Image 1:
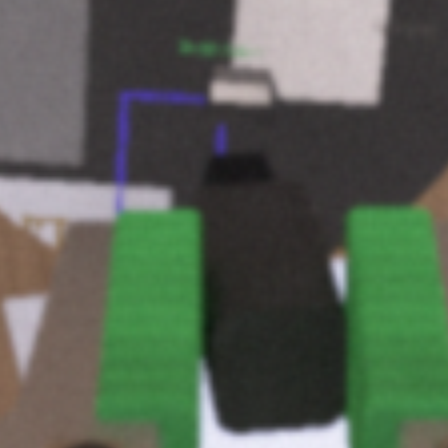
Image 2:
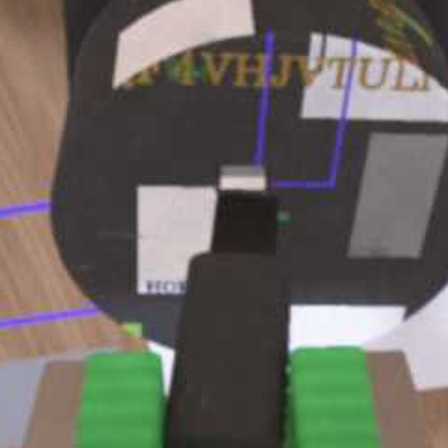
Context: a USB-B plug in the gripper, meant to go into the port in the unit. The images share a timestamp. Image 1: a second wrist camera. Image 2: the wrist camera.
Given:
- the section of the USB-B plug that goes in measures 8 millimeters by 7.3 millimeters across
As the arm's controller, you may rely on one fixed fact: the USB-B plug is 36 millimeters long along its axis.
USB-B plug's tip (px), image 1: [238, 182]
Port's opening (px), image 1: [240, 97]
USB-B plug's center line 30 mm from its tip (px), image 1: [273, 336]
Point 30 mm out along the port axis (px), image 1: [235, 254]
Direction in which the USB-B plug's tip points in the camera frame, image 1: [-0.13, -0.36, 0.92]
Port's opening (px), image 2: [243, 186]
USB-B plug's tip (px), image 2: [248, 213]
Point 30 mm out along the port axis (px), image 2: [256, 353]
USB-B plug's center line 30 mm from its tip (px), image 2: [227, 419]
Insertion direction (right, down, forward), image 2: [-0.07, -0.60, 0.80]
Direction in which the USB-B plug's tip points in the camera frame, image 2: [0.06, -0.66, 0.75]
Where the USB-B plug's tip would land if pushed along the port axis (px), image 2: [243, 163]
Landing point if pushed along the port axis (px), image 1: [240, 131]
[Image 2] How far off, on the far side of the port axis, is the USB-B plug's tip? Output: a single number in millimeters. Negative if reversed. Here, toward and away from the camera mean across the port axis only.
-4.3
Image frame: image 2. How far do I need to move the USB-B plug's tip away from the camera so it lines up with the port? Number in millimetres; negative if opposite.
4.3
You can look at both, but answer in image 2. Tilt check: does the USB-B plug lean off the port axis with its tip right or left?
Right
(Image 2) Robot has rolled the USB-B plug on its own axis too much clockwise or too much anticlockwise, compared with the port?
anticlockwise
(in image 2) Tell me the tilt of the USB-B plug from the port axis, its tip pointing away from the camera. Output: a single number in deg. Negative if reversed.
-4
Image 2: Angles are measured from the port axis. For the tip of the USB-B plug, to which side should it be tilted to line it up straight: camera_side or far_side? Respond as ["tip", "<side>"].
["tip", "far_side"]
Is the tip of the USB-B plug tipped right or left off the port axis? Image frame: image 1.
Left
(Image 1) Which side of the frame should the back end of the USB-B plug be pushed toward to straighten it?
Left
